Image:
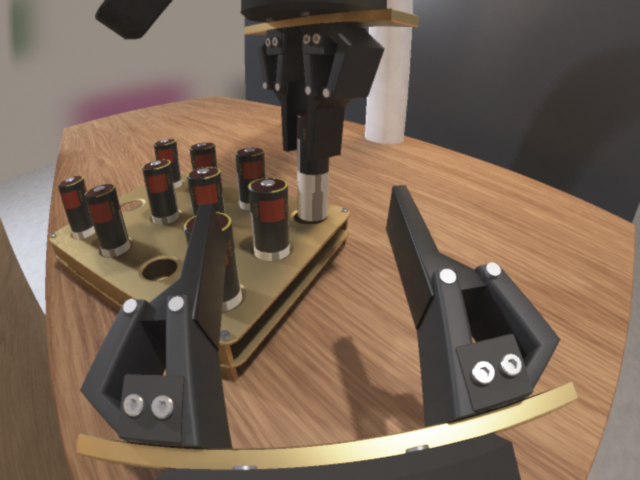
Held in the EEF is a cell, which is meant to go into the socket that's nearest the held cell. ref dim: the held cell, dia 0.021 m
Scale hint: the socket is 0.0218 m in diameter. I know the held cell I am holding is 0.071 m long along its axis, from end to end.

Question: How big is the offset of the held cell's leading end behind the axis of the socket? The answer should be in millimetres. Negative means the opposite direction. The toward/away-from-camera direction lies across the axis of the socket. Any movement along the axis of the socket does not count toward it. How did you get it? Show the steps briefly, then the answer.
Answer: Bottom at [312, 214], socket at [308, 216]
Gap along the axis ≈ 0.2 mm
Pushed straight in, it lands at [312, 214]
Its miss has a component of 1.4 px away from the viewer
Scale that way ≈ 0.65 px/mm
Offset = 1.4 / 0.65 = 2.2 mm
Final answer: +2.2
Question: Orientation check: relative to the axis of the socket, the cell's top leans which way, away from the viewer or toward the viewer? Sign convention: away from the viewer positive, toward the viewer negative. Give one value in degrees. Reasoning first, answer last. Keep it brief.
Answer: Bottom at [312, 214]
30 mm back along its center line: [313, 174]
If it were straight, that would be at [313, 174]
The difference has a component of 0.0 px away from the viewer
At about 0.52 px/mm, that's 0.0 / 0.52 = 0.0 mm
Its top leans asin(0.0 / 30) = 0° that way
Final answer: 0
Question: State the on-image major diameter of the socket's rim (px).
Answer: 31
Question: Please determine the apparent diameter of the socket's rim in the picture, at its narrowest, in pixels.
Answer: 14
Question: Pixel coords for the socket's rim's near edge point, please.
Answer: [308, 223]
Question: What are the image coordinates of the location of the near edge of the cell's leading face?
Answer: [312, 221]
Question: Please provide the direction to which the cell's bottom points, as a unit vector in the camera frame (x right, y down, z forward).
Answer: [-0.02, 0.86, 0.51]
